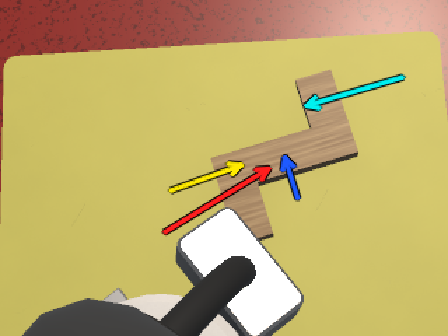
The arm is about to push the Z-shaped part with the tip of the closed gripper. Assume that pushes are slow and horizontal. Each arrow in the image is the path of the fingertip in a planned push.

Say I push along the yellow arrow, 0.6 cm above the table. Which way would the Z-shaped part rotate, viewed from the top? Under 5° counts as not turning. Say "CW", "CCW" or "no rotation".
no rotation
